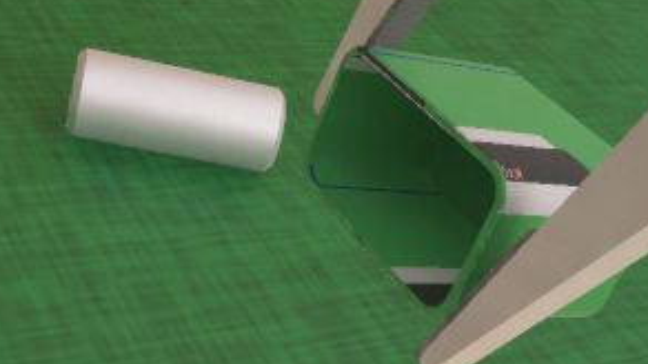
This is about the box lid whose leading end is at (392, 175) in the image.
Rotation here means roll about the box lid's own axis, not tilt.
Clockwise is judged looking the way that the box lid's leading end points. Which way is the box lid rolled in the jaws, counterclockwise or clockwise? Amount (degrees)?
clockwise, 18°

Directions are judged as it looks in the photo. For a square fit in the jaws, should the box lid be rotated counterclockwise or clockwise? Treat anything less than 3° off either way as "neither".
clockwise

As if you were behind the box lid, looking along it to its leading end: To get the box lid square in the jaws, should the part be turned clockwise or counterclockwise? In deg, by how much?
counterclockwise, 18°

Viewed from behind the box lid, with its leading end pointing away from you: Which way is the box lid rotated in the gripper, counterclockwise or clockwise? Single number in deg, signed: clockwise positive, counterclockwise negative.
18
